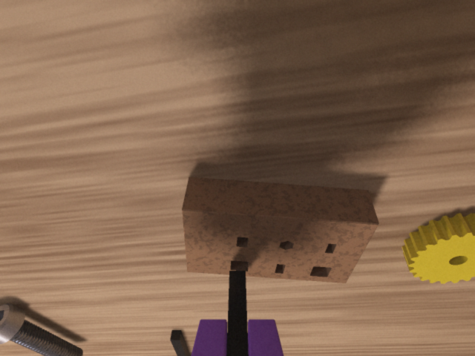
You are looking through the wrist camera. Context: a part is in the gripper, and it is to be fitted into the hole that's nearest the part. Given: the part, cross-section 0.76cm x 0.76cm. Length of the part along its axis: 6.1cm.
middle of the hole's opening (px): [239, 266]
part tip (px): [237, 277]
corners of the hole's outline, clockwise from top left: [231, 260], [249, 261], [247, 271], [230, 270]
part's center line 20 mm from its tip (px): [237, 309]
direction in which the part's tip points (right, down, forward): [0.00, -0.40, 0.92]
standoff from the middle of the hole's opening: 5.8 mm
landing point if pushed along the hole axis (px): [238, 266]
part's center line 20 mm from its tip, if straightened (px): [235, 319]
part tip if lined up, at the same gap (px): [239, 276]
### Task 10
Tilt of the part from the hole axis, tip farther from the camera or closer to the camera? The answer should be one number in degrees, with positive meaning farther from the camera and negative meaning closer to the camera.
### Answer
20
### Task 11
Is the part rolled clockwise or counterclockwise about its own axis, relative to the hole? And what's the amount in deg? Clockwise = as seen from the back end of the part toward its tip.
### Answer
Unclear from this view: probably between 4° clockwise and 24° counterclockwise. I'd look again from closer, or from another side.
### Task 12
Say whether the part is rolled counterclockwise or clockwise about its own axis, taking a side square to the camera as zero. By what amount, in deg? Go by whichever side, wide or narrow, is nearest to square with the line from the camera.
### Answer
Unclear from this view: somewhere between 20° clockwise and 8° counterclockwise. I'd look again from closer, or from another side.
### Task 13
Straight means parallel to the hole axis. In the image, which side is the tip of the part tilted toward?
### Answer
Left
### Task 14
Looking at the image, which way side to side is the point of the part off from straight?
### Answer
Left
